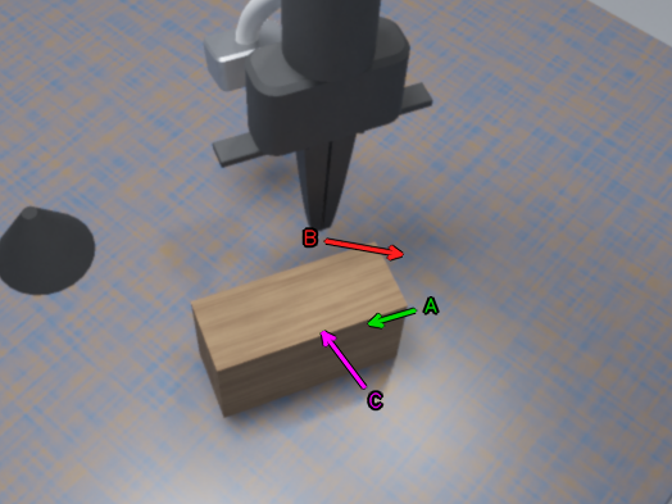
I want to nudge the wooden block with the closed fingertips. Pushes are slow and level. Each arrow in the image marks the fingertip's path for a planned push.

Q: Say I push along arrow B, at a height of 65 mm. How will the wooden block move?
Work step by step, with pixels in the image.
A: The push goes from (326, 241) to (400, 254).
In the image, it goes mostly right.
The center of mass is at (298, 330). Projected to the push's height, it's at (299, 307).
The push's line passes above the center of mass.
Pushing right, above the center of mass, turns it clockwise.
Answer: It slides, and turns clockwise by about 10° (seen from above).
